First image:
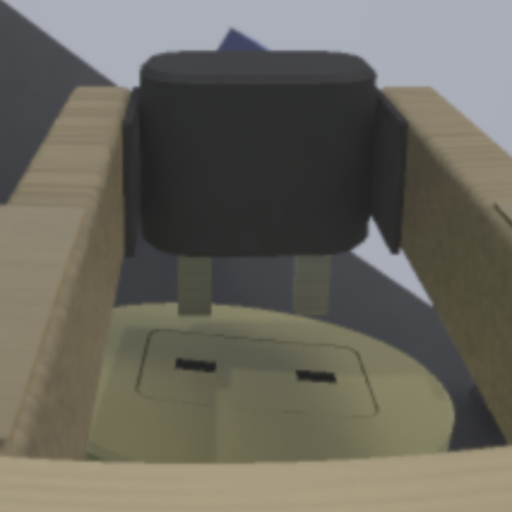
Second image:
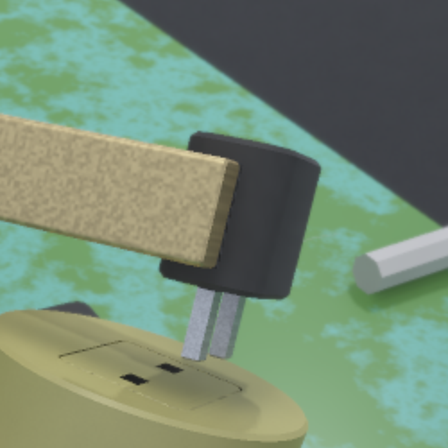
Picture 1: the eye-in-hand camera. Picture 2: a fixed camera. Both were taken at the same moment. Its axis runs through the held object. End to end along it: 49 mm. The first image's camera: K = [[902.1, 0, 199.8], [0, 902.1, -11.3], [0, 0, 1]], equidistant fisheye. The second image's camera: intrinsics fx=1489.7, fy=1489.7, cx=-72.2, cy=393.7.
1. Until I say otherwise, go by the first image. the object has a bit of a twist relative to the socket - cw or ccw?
ccw
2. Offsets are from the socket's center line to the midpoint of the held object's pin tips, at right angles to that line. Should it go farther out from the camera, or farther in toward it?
Farther in toward the camera, 10.5 mm.
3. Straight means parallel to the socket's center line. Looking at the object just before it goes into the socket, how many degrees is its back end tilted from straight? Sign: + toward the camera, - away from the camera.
+8°
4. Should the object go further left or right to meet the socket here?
right
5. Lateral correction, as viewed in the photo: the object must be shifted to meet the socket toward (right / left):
Right
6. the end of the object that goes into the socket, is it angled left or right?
right
